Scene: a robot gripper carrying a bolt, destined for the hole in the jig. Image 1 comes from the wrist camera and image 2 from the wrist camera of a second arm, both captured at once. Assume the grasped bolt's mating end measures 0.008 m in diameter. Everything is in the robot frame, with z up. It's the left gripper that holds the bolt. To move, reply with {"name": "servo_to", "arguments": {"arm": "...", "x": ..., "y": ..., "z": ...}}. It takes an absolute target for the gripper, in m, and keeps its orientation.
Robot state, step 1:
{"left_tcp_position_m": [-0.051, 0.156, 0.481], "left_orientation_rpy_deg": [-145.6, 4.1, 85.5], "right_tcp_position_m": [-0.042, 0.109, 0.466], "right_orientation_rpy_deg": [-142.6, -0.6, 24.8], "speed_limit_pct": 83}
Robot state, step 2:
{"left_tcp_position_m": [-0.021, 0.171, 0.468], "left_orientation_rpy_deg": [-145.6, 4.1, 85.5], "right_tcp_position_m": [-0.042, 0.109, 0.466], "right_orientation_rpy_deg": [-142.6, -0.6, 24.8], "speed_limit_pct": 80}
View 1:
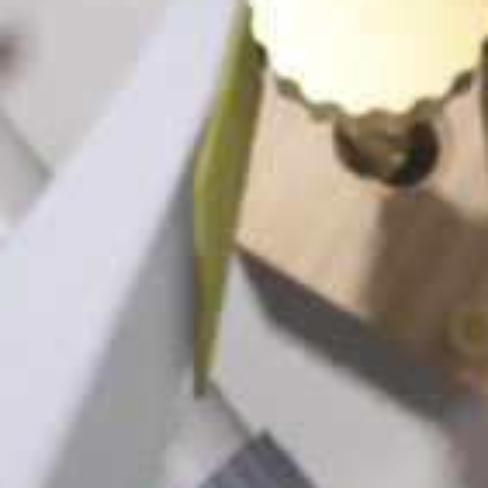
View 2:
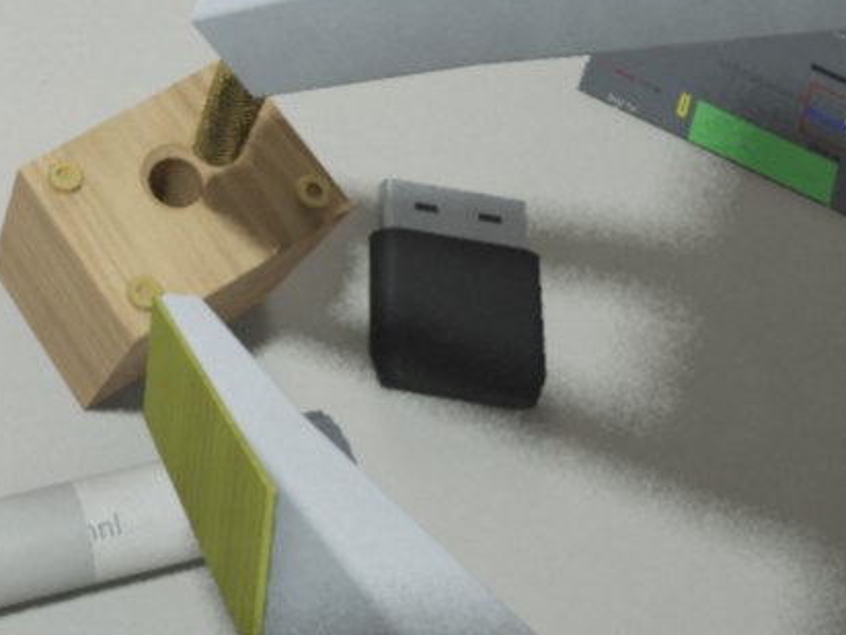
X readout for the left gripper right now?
-0.021

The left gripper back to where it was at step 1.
{"name": "servo_to", "arguments": {"arm": "left", "x": -0.051, "y": 0.156, "z": 0.481}}
